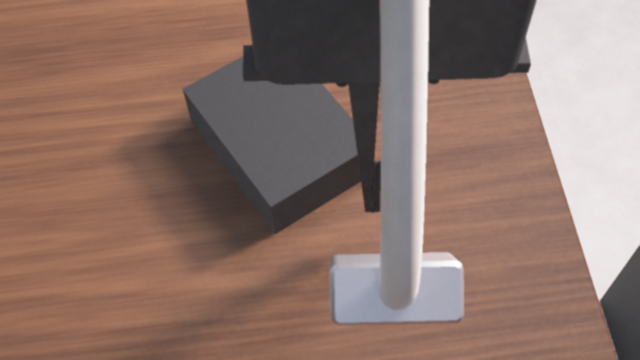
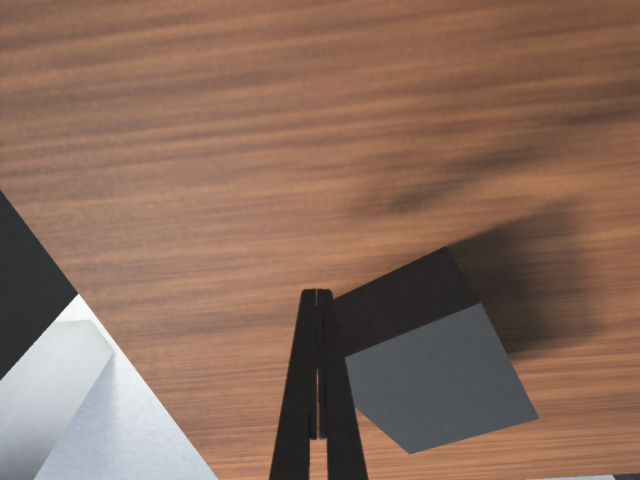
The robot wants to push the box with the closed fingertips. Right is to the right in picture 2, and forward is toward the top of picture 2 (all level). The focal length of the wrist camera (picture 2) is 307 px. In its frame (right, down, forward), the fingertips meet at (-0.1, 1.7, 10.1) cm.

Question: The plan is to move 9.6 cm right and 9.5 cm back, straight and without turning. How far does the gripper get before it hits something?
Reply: About 2.5 cm
